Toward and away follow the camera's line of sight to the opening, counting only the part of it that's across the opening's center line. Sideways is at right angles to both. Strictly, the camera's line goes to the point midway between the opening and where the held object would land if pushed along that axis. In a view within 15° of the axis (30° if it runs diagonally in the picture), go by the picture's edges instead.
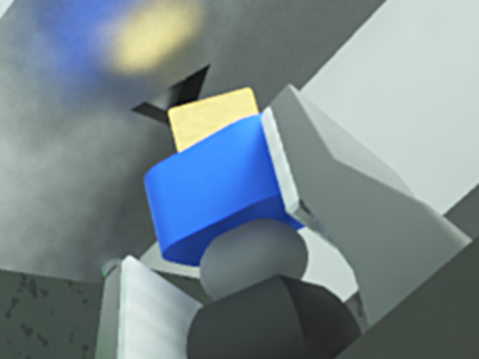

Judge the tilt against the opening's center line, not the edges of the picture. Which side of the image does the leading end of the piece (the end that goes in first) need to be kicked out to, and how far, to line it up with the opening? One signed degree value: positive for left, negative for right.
19°
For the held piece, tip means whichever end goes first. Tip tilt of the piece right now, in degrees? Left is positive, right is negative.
-19°
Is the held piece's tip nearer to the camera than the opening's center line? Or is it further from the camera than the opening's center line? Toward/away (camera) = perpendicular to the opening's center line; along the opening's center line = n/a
Nearer
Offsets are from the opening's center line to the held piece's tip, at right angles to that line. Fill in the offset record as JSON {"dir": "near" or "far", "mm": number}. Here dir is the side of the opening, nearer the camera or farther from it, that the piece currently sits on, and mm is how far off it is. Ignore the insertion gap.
{"dir": "near", "mm": 1.6}
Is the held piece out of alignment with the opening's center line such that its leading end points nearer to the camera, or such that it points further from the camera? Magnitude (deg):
Nearer, 6°
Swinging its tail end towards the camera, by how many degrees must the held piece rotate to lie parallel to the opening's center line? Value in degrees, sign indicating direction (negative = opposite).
6
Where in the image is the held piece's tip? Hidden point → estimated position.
[211, 109]
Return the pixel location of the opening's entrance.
[175, 102]
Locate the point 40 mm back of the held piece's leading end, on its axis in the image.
[275, 345]
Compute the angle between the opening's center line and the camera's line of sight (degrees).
53°
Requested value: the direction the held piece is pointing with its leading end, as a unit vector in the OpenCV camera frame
[-0.21, -0.92, 0.35]
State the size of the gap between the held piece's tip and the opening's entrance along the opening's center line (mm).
6.6 mm
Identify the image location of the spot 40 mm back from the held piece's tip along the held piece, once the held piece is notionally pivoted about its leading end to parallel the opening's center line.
[351, 299]
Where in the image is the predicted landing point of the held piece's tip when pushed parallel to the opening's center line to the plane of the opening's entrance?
[191, 83]
